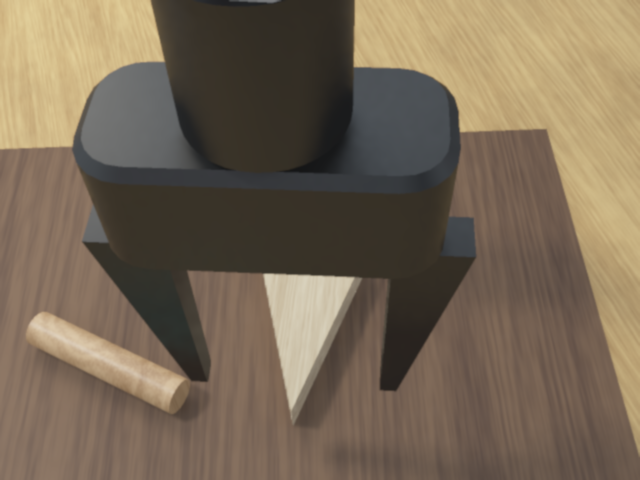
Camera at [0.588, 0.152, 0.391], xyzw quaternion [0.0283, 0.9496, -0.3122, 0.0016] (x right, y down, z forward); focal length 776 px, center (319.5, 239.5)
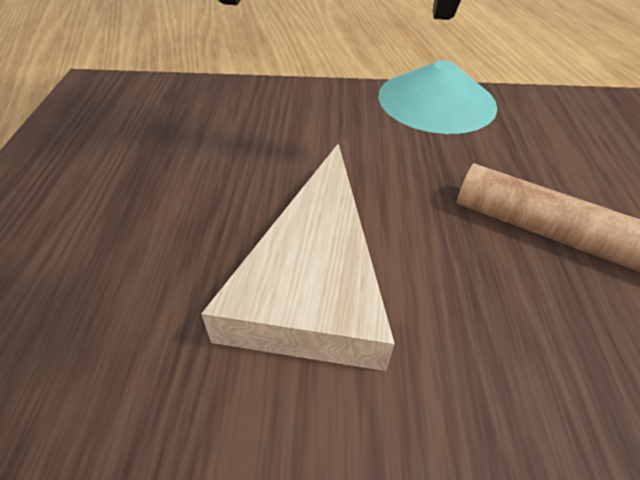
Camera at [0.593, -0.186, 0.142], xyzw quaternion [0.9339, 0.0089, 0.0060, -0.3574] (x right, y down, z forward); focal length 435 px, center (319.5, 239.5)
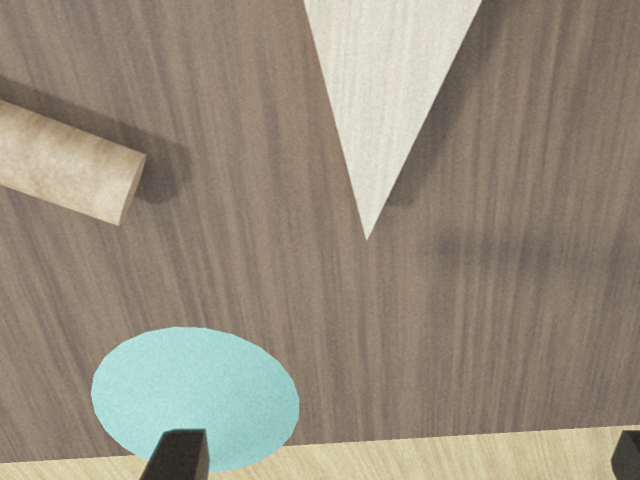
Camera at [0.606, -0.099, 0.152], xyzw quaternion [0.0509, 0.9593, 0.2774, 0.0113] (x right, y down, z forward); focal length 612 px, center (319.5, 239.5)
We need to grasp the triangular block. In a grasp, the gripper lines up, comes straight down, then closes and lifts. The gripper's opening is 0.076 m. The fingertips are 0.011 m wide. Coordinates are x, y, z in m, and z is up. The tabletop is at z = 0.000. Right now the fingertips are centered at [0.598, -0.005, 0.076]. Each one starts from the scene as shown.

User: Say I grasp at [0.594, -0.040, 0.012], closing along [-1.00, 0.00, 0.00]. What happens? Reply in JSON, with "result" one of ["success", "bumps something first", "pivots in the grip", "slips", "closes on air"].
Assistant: {"result": "success"}

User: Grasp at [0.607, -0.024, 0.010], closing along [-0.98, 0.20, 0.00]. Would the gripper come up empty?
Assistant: No

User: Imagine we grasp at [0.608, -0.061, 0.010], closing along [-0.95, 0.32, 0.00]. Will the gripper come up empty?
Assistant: No.

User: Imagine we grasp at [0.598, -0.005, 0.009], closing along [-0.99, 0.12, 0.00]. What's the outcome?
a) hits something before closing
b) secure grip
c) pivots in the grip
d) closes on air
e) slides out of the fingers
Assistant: d

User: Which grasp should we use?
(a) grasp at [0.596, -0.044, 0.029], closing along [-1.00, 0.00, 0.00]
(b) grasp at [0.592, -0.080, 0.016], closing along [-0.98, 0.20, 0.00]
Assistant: (b)

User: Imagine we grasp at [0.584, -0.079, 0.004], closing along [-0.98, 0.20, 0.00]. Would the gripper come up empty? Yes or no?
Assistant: No

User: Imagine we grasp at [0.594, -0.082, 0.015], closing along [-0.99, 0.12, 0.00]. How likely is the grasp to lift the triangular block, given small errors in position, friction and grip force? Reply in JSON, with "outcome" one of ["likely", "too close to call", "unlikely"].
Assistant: {"outcome": "likely"}

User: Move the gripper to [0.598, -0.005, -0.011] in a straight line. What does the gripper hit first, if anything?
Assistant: The table

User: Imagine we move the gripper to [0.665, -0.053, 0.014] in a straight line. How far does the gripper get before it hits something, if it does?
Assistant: About 0.094 m

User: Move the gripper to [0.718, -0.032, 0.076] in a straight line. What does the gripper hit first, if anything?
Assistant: Nothing
